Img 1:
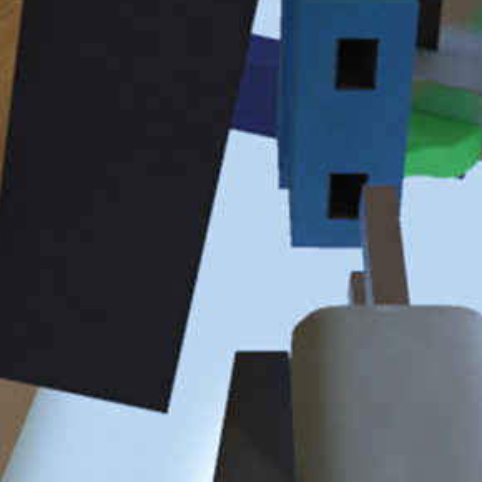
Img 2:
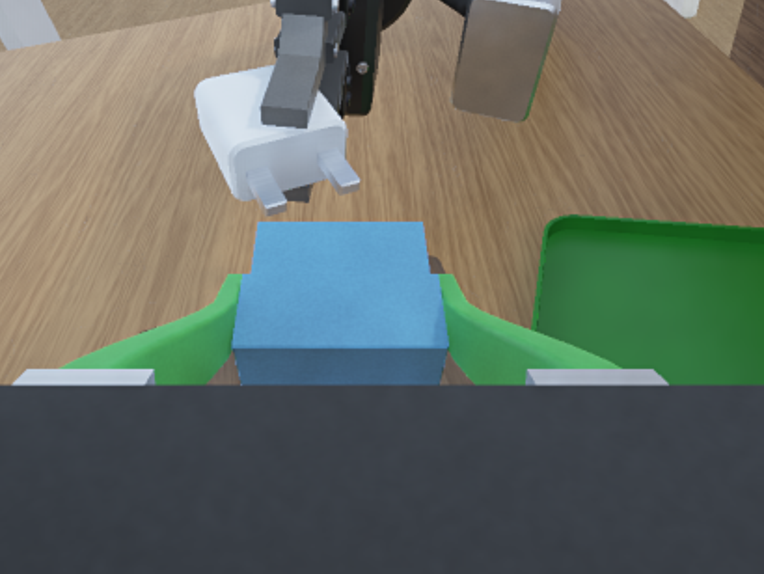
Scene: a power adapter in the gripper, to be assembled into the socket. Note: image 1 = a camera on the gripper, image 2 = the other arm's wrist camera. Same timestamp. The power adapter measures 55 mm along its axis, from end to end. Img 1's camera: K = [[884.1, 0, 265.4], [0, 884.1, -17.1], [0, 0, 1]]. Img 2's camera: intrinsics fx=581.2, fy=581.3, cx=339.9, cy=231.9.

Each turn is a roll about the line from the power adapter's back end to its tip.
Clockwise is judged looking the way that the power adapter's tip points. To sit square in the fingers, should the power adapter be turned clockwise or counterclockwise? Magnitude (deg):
0°
